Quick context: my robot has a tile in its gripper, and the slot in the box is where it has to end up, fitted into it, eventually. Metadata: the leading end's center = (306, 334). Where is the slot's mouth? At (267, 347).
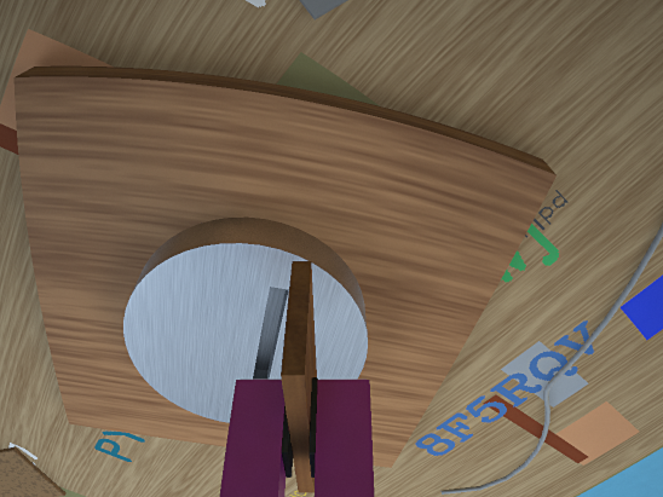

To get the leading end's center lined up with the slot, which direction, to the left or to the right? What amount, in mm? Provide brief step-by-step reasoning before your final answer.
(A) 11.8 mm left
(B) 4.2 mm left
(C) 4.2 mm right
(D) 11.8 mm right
Leading end at (306, 334), slot at (267, 347)
Gap along the axis ≈ 25.3 mm
Pushed straight in, it lands at (308, 280)
Its miss has a component of 35.7 px to the right
Scale that way ≈ 3.02 px/mm
Offset = 35.7 / 3.02 = 11.8 mm
Final answer: A

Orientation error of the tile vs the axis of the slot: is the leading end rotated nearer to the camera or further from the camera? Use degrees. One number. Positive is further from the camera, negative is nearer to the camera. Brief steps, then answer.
If it were straight, the tile would be seen about 42° from end-on
It's seen about 47° from end-on
Its tail end leans 47 - 42 = 5° further from the camera, so its leading end points nearer to the camera
Final answer: -5

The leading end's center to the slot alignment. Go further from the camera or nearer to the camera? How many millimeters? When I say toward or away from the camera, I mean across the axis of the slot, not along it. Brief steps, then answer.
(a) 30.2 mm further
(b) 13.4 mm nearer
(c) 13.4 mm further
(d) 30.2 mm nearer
Leading end at (306, 334), slot at (267, 347)
Gap along the axis ≈ 25.3 mm
Pushed straight in, it lands at (308, 280)
Its miss has a component of 69.8 px nearer to the camera
Scale that way ≈ 2.31 px/mm
Offset = 69.8 / 2.31 = 30.2 mm
Final answer: a

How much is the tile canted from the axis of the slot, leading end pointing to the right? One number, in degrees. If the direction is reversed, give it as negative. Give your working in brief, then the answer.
Leading end at (306, 334)
30 mm back along its center line: (301, 426)
If it were straight, that would be at (303, 420)
The difference has a component of 1.3 px to the left
At about 4.23 px/mm, that's 1.3 / 4.23 = 0.3 mm
Its tail end leans asin(0.3 / 30) = 1° that way, so its leading end points to the right
Final answer: 1

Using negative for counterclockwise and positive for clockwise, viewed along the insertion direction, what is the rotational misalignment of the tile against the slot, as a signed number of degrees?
-14°

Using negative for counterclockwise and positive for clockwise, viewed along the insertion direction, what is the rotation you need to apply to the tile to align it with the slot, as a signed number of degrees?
+14°

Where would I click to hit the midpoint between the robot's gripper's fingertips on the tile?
(303, 391)

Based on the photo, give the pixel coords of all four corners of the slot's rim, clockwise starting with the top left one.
(269, 286), (288, 289), (265, 396), (249, 394)

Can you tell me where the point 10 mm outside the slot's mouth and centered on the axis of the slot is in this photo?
(264, 367)
